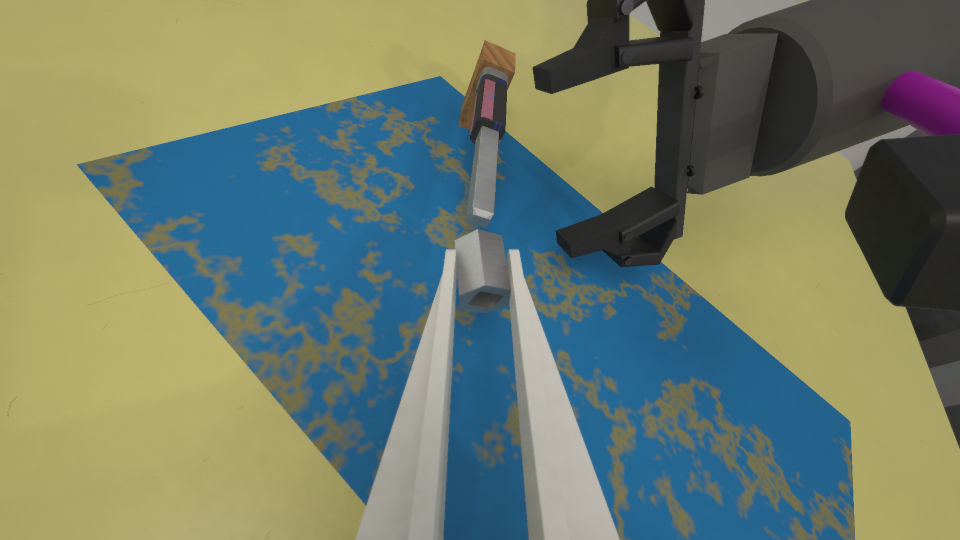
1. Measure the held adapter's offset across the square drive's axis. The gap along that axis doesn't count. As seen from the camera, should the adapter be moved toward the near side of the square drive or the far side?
far
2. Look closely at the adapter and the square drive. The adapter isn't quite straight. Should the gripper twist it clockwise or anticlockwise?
anticlockwise
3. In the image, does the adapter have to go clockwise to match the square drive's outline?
No.
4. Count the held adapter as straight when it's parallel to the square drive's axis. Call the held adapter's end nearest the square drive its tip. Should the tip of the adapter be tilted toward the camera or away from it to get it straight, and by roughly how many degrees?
Away from the camera, 3°
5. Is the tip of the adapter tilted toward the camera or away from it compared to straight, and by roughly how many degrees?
Toward the camera, 3°
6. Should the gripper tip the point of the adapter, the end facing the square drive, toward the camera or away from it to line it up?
Away from it
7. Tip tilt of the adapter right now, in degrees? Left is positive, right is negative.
+10°
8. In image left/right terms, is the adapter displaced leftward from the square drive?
No
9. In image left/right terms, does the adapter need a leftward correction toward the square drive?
Yes
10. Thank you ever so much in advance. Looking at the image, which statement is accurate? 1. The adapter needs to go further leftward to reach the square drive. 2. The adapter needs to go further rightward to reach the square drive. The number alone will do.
1
